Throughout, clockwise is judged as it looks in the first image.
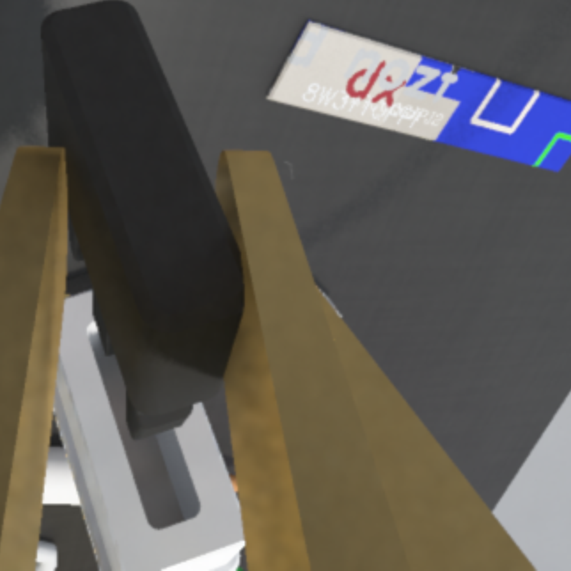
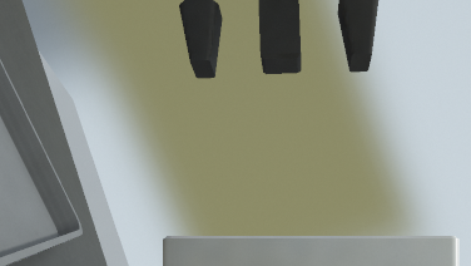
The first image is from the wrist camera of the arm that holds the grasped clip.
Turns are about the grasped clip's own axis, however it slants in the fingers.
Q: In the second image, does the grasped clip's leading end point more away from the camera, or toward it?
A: toward
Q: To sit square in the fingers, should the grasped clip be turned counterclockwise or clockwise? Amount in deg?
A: 19 deg clockwise
